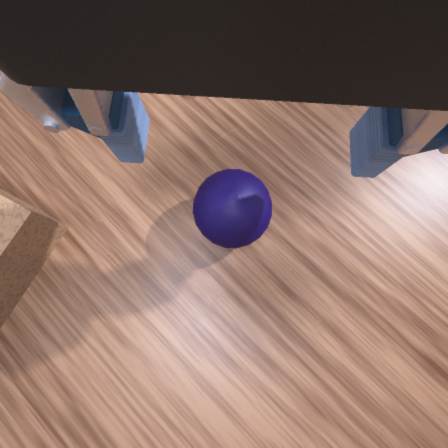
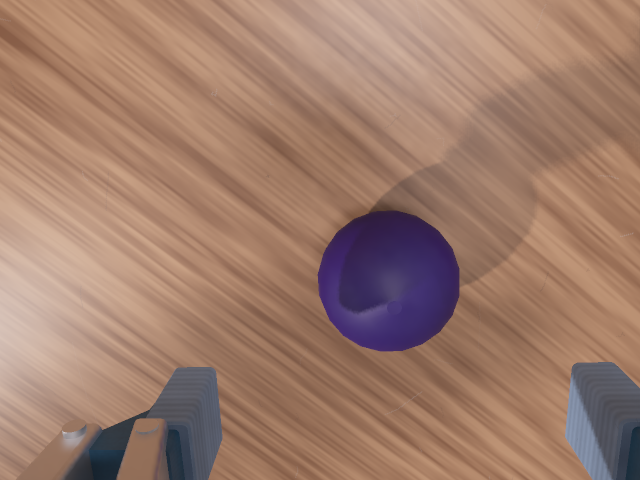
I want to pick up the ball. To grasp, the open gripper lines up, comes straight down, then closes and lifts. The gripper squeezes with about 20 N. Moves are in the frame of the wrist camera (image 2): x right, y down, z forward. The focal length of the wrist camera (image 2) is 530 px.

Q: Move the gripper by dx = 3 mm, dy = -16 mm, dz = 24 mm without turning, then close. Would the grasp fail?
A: Yes.

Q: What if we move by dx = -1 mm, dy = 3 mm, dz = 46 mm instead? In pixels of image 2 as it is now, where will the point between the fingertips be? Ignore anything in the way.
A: (371, 368)

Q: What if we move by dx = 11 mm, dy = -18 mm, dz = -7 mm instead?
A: (441, 335)

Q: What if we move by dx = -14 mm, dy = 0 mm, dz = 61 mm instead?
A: (329, 351)

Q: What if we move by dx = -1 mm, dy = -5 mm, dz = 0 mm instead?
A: (385, 382)

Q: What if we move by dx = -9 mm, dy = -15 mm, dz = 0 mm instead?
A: (355, 344)

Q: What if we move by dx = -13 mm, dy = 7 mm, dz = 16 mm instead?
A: (335, 410)

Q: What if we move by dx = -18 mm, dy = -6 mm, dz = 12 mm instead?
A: (317, 367)

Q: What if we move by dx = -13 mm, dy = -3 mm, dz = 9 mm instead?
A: (339, 382)
